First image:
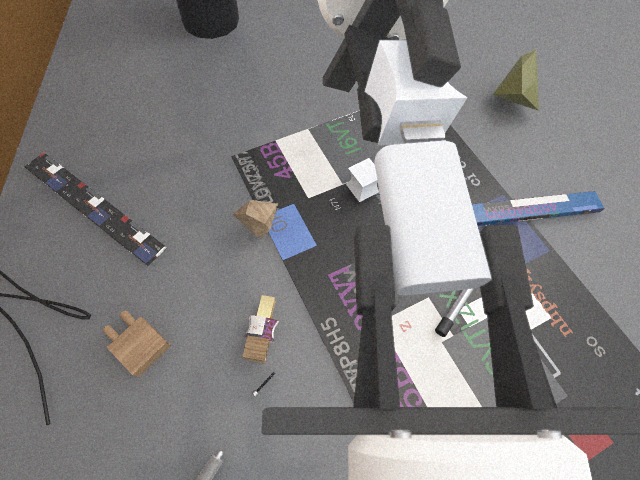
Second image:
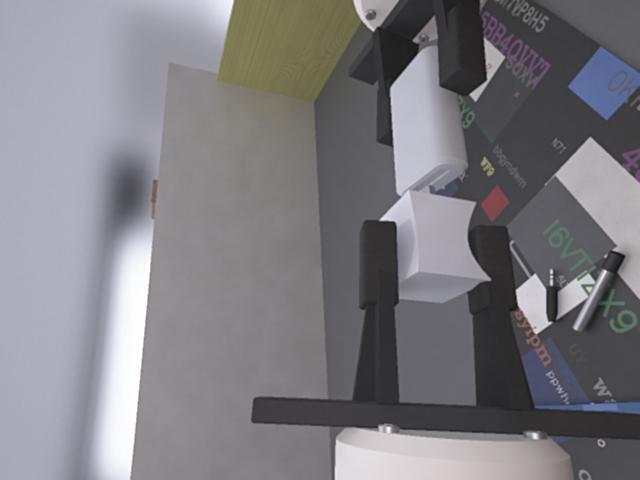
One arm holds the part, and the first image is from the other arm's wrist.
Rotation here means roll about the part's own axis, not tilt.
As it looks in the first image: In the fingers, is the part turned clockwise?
No
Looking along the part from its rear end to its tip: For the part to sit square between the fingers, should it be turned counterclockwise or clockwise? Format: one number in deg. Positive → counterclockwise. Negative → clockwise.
16
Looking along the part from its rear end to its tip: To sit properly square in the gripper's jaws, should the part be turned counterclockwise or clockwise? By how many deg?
Counterclockwise, 16 degrees
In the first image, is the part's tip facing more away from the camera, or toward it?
Toward
